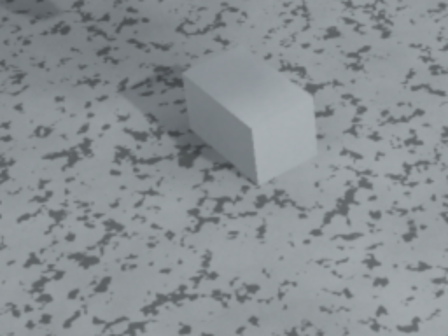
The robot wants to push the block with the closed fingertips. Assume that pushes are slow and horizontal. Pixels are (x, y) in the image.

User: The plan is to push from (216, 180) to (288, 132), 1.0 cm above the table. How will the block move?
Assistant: It slides, and turns counterclockwise by about 50° (seen from above).
